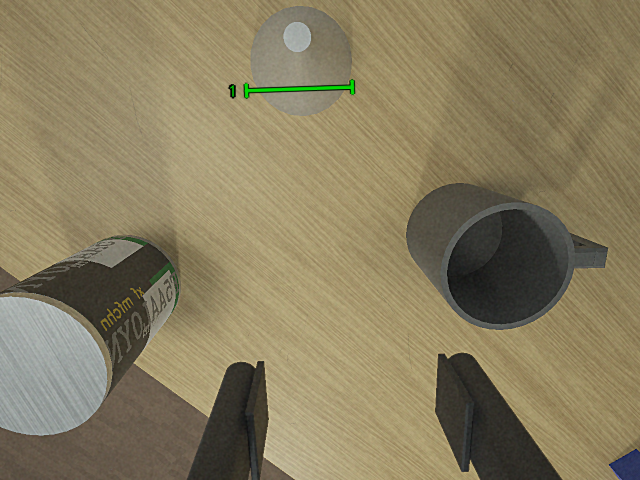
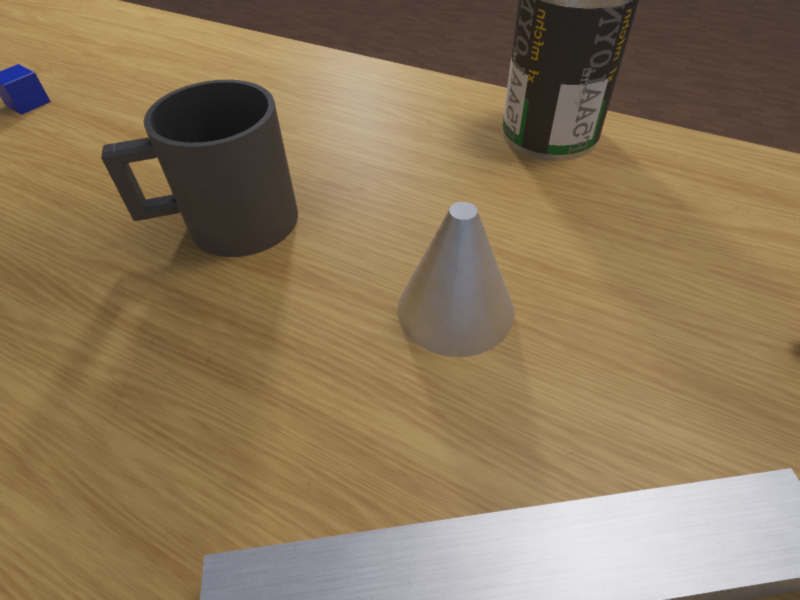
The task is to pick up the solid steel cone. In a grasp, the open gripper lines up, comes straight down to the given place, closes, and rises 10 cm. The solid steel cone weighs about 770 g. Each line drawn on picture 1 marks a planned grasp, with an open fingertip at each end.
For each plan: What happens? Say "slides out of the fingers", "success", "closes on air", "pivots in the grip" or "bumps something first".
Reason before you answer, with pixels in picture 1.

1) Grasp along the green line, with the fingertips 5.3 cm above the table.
Open fingertips: (246, 90) and (352, 87)
Way in: clear.
The fingers overlap it by 0.9 cm from their tips.
They meet a corner or a slope.
That's too steep for friction to hold.
Answer: slides out of the fingers
